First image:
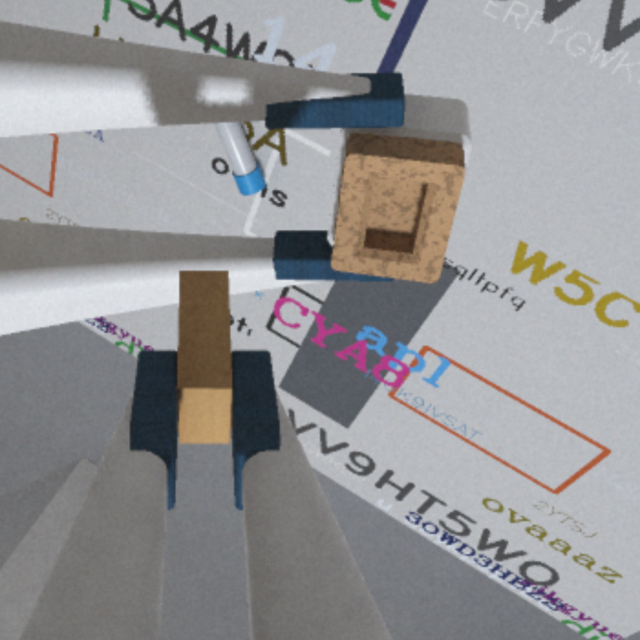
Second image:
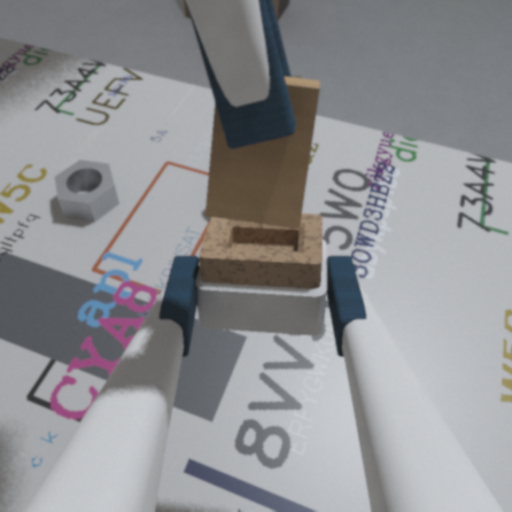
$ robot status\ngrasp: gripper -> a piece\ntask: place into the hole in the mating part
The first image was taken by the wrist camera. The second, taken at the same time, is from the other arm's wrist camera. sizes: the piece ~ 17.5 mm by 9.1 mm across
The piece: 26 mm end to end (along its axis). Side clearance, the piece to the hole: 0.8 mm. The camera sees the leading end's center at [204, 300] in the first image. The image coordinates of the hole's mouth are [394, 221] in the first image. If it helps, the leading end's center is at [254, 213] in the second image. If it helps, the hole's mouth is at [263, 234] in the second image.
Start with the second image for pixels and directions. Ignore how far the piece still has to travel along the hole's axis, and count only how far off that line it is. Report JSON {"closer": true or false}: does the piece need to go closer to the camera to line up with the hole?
{"closer": false}

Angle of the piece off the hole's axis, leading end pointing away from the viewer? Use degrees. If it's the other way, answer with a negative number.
-10

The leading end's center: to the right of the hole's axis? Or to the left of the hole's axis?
Left

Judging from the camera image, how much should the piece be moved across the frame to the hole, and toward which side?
2.0 mm toward the right

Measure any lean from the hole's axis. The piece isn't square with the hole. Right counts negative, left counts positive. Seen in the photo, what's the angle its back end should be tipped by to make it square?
7°

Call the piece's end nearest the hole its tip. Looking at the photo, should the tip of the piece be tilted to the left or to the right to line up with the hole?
To the right.
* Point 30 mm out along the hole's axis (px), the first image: [390, 324]
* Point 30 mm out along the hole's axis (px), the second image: [263, 133]
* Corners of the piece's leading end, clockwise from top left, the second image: [213, 199], [300, 211], [299, 229], [204, 216]
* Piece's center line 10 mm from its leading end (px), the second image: [260, 163]
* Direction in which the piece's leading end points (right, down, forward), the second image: [-0.11, 0.95, 0.29]
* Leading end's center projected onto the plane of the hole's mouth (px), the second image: [256, 327]
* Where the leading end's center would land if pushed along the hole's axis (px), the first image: [229, 208]
